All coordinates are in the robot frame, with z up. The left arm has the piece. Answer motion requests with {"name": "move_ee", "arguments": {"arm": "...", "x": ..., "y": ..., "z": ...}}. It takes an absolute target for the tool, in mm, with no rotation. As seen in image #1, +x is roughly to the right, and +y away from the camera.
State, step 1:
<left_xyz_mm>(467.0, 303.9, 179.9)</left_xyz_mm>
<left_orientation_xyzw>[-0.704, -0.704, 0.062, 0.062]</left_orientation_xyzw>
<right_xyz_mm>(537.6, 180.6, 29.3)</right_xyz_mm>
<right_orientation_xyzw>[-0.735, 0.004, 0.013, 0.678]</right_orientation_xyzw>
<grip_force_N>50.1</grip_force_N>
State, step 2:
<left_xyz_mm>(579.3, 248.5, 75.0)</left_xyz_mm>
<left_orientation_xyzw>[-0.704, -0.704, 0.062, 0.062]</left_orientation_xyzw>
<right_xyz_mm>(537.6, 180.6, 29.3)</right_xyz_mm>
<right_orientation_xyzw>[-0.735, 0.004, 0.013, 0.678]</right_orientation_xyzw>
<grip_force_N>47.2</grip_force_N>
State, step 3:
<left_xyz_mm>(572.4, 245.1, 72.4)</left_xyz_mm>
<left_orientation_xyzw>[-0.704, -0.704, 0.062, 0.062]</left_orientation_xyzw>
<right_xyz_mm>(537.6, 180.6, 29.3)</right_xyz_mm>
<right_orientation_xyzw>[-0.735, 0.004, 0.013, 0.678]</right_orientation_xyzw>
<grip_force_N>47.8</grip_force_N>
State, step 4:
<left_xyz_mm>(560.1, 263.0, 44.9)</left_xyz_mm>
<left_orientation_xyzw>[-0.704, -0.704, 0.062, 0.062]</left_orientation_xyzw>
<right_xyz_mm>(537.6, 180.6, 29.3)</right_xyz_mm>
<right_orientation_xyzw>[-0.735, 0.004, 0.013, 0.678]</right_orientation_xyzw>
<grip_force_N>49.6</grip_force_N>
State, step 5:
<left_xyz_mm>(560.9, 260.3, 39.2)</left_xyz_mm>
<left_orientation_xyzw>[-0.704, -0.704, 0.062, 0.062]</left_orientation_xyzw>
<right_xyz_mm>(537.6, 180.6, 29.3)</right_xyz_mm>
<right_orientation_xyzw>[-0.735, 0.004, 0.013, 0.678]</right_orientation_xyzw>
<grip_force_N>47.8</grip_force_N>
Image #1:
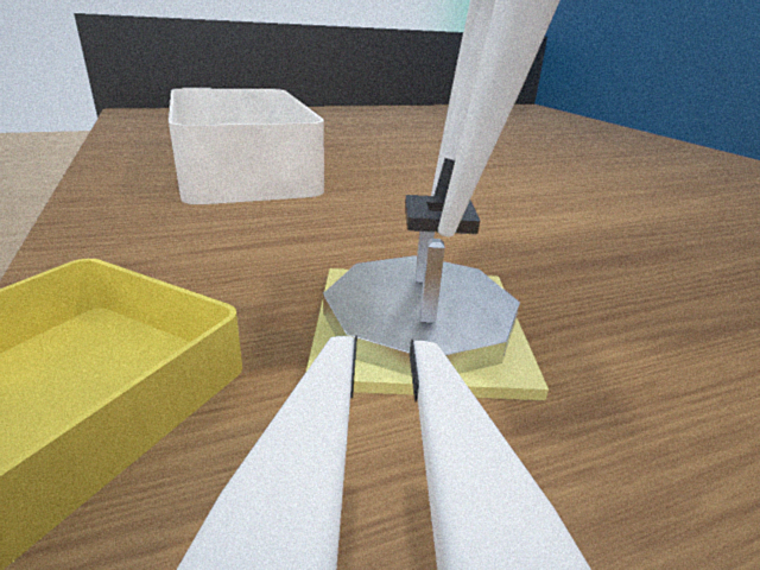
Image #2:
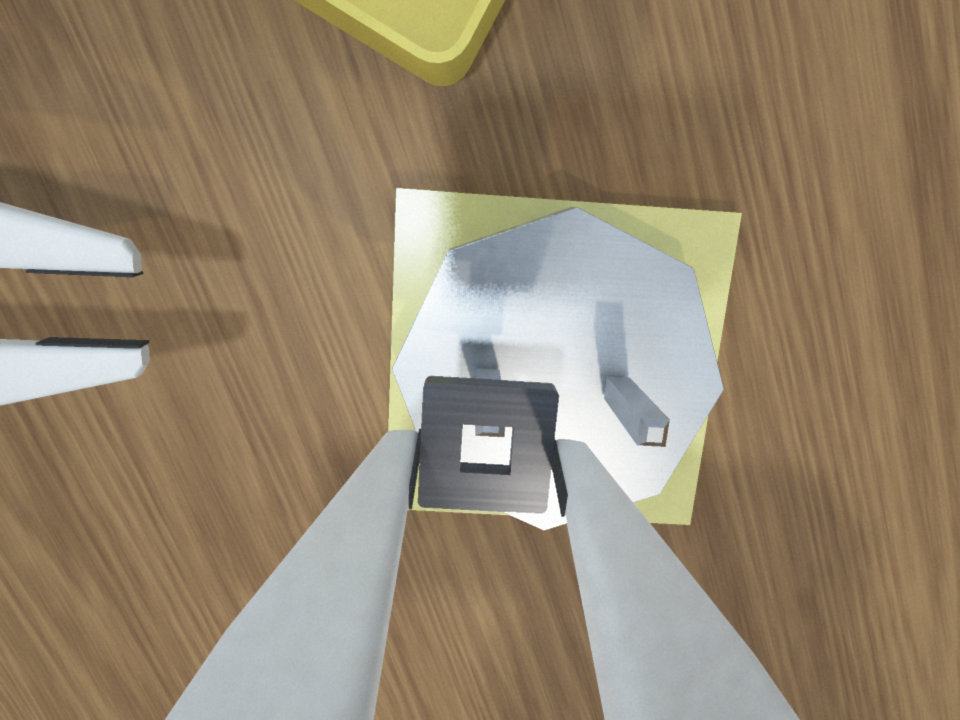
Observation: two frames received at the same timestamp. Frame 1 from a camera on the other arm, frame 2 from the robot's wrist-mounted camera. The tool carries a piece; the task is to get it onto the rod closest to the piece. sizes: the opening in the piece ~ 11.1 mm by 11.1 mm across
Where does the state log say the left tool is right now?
(560.9, 260.3, 39.2)
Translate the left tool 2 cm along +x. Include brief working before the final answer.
Now at (560.9, 260.3, 39.2)
Move by (20.0, 0.0, 0.0)
x: 560.9 + 20.0 = 580.9
y: 260.3 + 0.0 = 260.3
z: 39.2 + 0.0 = 39.2
=> {"name": "move_ee", "arguments": {"arm": "left", "x": 580.9, "y": 260.3, "z": 39.2}}
